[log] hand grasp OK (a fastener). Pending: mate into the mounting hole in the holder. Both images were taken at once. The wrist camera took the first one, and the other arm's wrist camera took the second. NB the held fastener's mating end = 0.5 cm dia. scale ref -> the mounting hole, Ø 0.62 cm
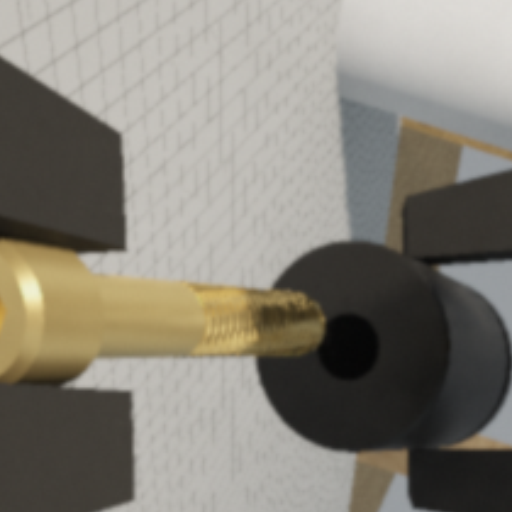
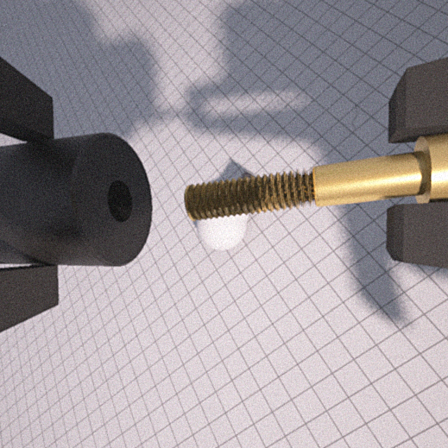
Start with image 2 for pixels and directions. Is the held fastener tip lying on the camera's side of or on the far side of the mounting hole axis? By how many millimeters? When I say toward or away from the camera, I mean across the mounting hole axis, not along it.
Camera's side, 1.0 mm

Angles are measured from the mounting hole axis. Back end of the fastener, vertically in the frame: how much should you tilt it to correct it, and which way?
4°, down

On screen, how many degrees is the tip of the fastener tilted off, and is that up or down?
4°, down

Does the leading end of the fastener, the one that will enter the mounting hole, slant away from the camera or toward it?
toward
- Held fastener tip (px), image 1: (298, 324)
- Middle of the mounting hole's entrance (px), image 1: (348, 347)
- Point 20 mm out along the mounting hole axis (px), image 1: (232, 324)
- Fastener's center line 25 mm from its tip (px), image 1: (73, 315)
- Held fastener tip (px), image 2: (190, 203)
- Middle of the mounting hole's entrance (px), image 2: (120, 201)
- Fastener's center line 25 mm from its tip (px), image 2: (397, 176)
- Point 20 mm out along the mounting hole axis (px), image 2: (252, 194)
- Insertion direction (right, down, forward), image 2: [-0.94, -0.01, 0.34]
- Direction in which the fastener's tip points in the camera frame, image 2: [-0.95, 0.07, 0.30]
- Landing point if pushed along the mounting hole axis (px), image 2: (116, 206)
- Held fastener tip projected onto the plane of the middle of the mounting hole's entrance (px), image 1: (357, 337)
